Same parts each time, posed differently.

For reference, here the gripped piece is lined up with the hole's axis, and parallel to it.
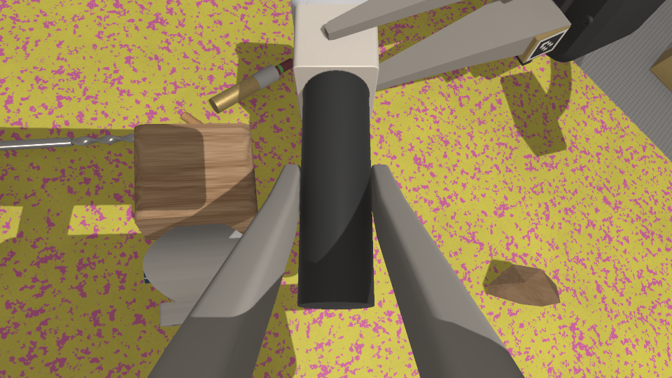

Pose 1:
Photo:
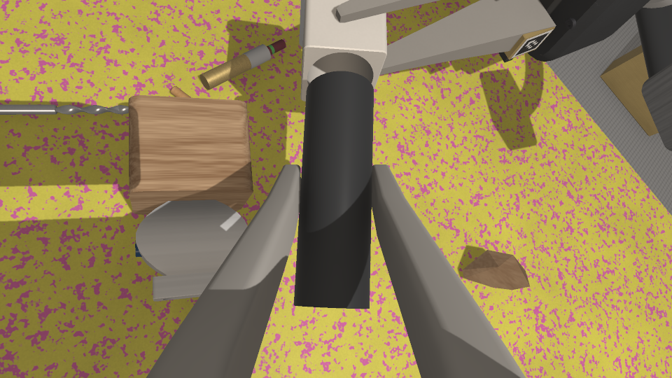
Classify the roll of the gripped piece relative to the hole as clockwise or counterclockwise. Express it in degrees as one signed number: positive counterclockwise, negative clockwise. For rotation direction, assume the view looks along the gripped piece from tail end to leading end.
0
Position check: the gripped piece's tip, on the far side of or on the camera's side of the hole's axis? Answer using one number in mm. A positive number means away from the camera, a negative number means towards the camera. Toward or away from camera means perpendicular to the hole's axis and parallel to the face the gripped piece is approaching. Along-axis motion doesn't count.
-4.1
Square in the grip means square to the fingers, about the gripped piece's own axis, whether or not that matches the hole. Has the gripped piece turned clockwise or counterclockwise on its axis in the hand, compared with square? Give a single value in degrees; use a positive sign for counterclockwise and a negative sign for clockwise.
-6
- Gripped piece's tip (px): (339, 94)
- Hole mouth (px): (340, 79)
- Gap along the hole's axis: 8.4 mm

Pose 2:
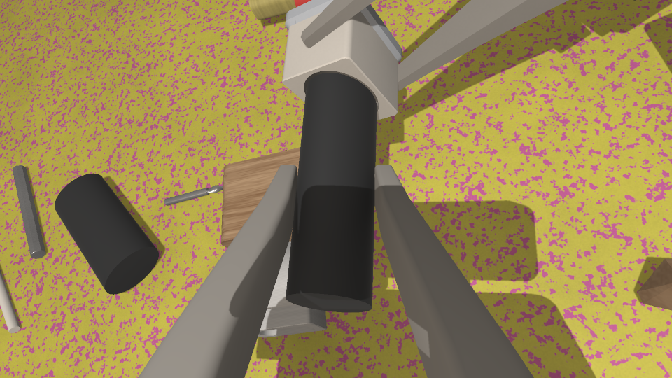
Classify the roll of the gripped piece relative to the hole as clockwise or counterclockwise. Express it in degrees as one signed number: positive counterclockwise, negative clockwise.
-7
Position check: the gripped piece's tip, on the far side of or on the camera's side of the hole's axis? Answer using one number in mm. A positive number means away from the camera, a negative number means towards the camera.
0.1
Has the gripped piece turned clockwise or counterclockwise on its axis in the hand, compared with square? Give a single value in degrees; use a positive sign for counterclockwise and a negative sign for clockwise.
26
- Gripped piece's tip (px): (342, 101)
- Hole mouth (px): (342, 98)
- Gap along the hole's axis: 0.9 mm

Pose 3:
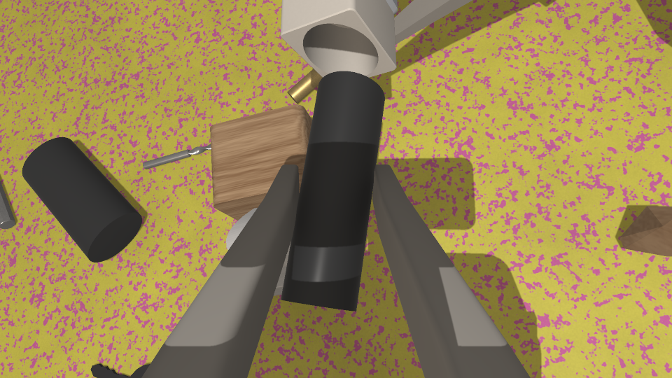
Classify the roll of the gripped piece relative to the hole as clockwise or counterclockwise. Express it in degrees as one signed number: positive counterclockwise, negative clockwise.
-22
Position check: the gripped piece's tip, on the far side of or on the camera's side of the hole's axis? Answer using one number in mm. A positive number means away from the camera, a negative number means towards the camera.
4.5
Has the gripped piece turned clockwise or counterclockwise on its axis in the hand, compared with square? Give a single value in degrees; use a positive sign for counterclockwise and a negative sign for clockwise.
7
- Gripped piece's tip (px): (351, 95)
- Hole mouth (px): (341, 53)
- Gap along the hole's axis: 14.1 mm

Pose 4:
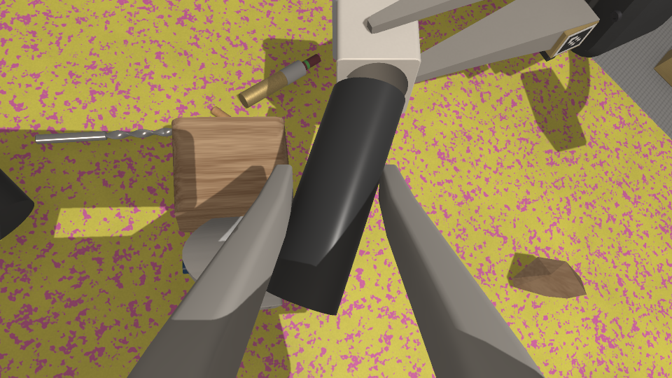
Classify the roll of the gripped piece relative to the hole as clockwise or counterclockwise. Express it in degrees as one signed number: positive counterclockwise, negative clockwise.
-27
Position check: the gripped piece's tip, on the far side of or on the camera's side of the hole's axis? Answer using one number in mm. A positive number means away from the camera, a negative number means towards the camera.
-6.2
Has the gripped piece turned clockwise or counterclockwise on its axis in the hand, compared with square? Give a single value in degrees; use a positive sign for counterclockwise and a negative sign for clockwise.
-25
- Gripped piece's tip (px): (367, 96)
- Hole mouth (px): (374, 89)
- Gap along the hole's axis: 6.3 mm

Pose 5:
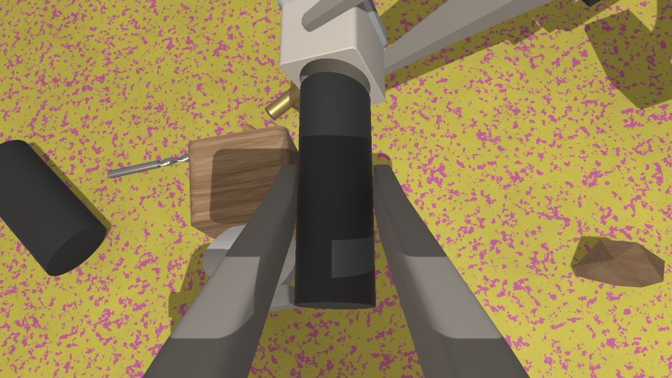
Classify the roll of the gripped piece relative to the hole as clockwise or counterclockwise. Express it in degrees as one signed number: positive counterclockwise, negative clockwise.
0
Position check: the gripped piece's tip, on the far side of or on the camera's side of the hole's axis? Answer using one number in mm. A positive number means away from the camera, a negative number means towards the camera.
-0.1
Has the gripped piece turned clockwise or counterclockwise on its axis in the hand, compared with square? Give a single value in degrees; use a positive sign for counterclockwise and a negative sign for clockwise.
21
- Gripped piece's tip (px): (336, 97)
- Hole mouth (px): (335, 85)
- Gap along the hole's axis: 5.0 mm

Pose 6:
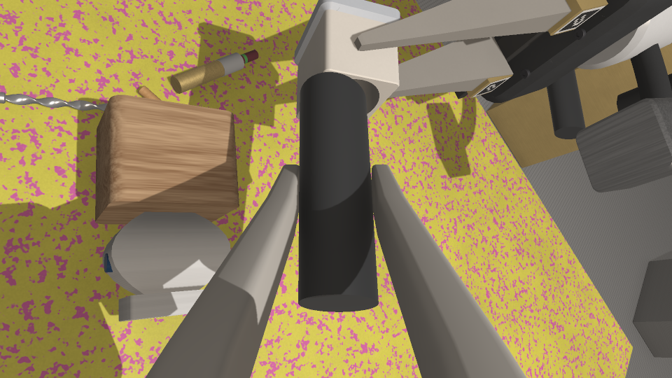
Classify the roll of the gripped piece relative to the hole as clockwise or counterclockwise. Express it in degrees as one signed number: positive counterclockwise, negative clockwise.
31
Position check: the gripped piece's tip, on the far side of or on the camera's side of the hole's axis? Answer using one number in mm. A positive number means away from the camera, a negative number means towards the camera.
-4.5
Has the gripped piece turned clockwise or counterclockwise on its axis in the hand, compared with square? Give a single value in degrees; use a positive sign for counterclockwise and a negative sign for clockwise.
11
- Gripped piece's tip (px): (333, 100)
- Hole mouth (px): (344, 103)
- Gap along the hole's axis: 1.5 mm

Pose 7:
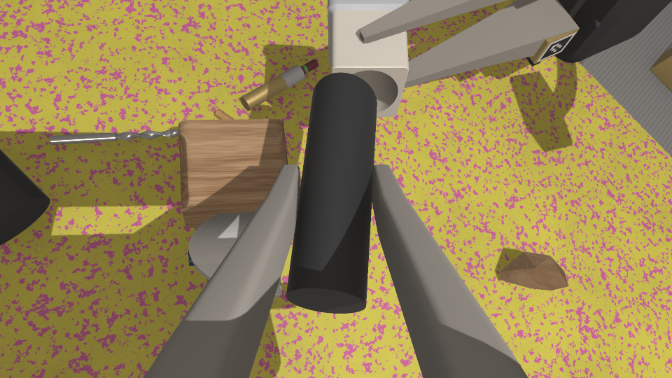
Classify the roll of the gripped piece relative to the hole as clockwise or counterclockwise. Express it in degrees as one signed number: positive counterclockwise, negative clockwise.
7
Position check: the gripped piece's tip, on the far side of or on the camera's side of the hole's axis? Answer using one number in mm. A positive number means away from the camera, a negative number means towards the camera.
-10.3
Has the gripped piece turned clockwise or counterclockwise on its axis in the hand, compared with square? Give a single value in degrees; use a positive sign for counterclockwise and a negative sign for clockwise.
6
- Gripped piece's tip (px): (344, 103)
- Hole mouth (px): (367, 94)
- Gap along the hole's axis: 9.3 mm
